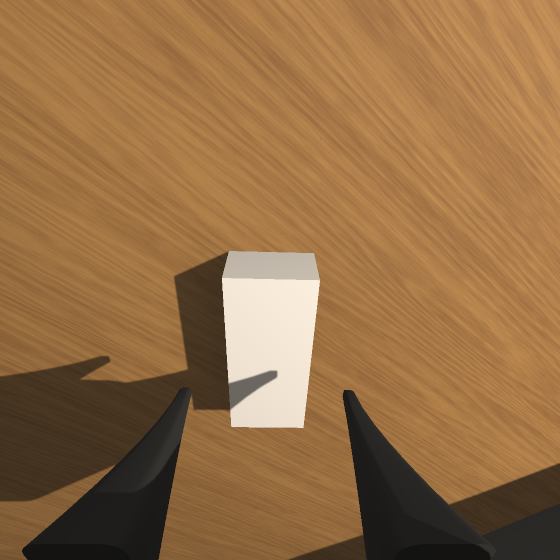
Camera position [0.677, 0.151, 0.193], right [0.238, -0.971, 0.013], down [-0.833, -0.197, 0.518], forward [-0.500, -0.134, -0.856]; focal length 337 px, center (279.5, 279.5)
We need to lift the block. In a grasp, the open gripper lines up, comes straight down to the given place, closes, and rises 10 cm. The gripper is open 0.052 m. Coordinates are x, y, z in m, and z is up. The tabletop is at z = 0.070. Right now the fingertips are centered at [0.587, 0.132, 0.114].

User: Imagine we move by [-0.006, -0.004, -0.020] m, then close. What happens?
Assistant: The fingers miss it, and close on air.

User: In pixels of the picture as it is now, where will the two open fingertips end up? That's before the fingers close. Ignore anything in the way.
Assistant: [210, 362] and [339, 365]

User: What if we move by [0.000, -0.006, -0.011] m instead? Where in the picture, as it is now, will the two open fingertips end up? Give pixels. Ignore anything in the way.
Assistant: [212, 369] and [351, 371]

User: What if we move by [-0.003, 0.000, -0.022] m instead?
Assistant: [202, 350] and [331, 353]

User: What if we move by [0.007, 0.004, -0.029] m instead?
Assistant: [198, 320] and [326, 323]

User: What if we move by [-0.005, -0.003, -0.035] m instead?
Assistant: [214, 336] and [332, 338]

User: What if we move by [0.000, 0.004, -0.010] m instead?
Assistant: [185, 367] and [327, 369]

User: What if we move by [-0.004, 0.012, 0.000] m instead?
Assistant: [153, 393] and [305, 395]

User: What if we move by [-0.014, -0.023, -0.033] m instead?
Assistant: [253, 362] and [367, 364]

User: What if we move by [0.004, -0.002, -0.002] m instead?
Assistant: [198, 380] and [350, 382]
